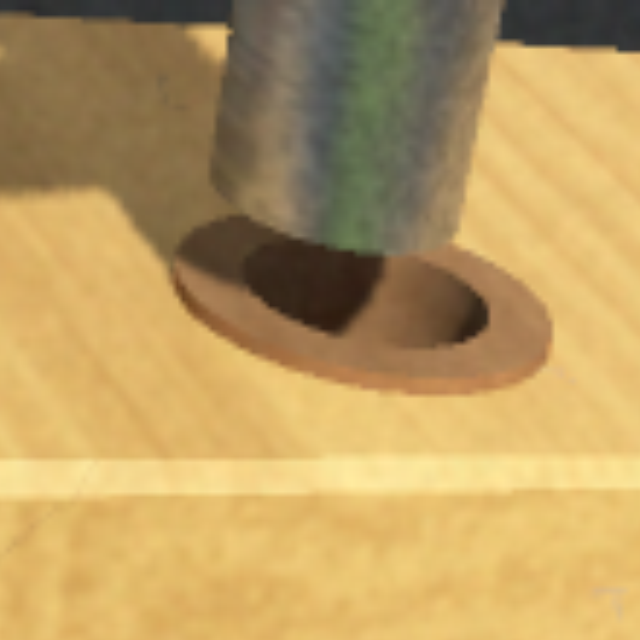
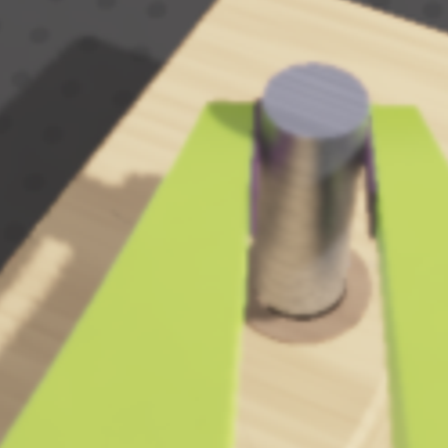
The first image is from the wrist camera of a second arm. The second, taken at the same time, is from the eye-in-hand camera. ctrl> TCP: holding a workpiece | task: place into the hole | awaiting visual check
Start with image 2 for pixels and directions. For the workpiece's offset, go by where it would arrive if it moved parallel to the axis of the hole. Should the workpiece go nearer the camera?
No
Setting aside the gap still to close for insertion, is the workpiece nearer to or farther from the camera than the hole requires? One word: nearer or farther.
nearer
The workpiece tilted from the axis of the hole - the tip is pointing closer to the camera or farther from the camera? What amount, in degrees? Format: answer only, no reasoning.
Closer, 1°
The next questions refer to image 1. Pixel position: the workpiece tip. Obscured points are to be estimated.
(335,197)
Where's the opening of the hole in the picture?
(366,292)
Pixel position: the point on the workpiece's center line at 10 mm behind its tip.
(365,19)
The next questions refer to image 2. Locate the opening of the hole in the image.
(300,283)
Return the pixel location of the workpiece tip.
(298,276)
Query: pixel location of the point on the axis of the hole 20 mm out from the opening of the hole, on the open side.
(306,198)
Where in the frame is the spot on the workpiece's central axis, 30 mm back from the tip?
(312,135)
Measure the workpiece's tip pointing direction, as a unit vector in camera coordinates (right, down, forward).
[-0.03, 0.75, 0.66]
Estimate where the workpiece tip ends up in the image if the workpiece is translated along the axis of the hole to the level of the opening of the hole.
(296,300)
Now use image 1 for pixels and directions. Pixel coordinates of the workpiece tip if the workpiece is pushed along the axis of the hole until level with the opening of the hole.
(320,297)
